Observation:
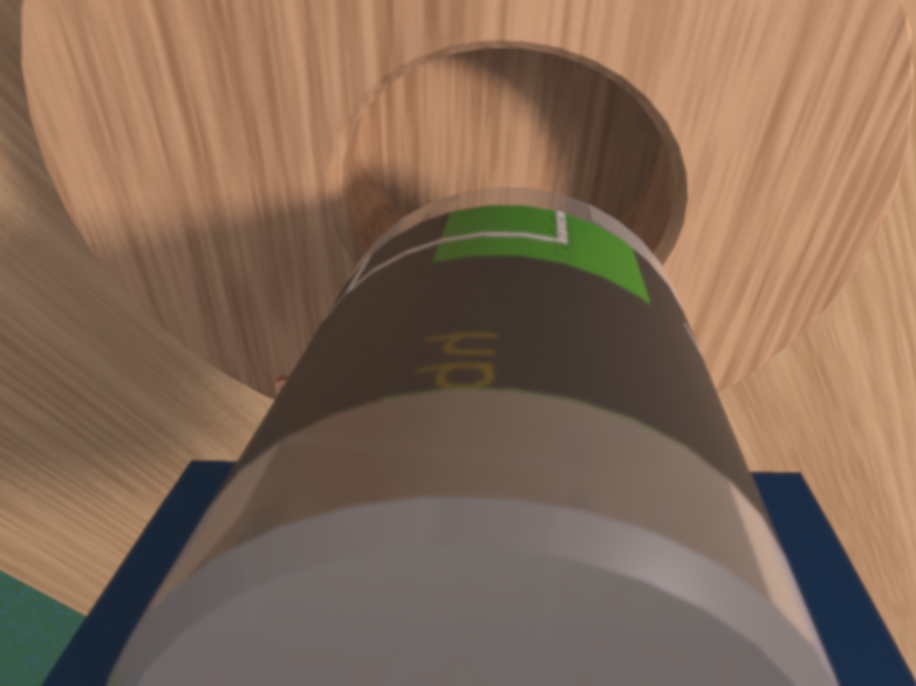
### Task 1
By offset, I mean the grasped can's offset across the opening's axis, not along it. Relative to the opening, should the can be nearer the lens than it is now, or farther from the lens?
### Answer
Nearer
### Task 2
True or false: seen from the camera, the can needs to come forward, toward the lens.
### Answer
True
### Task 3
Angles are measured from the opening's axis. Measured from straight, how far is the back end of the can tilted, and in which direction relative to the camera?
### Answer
18°, toward the camera
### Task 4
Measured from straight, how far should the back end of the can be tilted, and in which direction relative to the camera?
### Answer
18°, away from the camera
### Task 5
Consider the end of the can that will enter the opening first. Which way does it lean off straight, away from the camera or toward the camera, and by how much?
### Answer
Away from the camera, 18°
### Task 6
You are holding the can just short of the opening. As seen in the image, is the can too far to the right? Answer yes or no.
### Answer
Yes
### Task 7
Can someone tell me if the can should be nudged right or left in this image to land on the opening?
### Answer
It should be nudged left.
